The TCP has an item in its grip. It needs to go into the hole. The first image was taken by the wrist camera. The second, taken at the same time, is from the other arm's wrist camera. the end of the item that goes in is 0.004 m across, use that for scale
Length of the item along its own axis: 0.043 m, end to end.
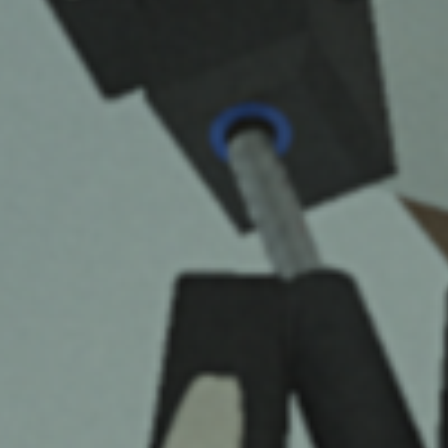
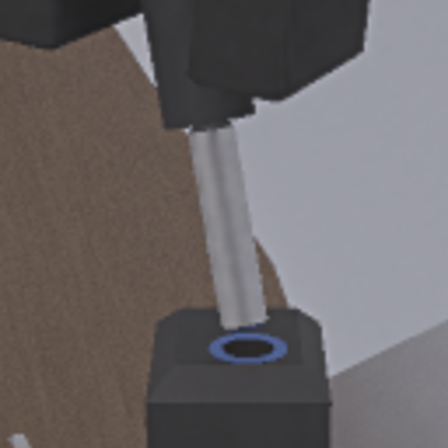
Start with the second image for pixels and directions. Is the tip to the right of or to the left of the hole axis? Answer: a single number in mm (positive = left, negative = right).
0.2

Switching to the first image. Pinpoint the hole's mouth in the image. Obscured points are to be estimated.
(250, 135)

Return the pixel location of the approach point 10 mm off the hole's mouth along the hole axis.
(256, 214)

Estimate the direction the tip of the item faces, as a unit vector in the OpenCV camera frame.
[-0.31, -0.70, 0.64]

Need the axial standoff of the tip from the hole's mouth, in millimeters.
2.3 mm

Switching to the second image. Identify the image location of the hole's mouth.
(248, 348)

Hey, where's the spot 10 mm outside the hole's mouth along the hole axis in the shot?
(248, 240)

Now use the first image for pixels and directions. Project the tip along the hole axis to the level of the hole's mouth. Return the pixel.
(247, 125)

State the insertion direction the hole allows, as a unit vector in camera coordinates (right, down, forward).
[-0.08, -0.66, 0.74]

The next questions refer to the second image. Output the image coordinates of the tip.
(245, 328)

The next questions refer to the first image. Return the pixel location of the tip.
(248, 143)

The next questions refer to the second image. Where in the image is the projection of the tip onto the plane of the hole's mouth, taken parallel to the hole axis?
(245, 353)

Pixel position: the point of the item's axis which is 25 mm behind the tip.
(195, 37)

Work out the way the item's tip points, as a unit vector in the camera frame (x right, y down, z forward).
[0.17, 0.95, 0.26]

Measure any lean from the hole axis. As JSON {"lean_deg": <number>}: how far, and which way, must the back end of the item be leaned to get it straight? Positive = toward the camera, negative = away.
{"lean_deg": 11}

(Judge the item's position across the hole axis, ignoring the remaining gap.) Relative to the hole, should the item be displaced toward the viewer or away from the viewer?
Away from the viewer

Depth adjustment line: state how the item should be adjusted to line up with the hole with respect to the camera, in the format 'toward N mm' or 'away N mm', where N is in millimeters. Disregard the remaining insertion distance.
away 1.1 mm

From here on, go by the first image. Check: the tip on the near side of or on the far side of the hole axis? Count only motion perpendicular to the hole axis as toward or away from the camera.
near side

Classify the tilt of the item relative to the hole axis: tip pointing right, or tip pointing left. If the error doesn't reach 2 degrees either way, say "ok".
left
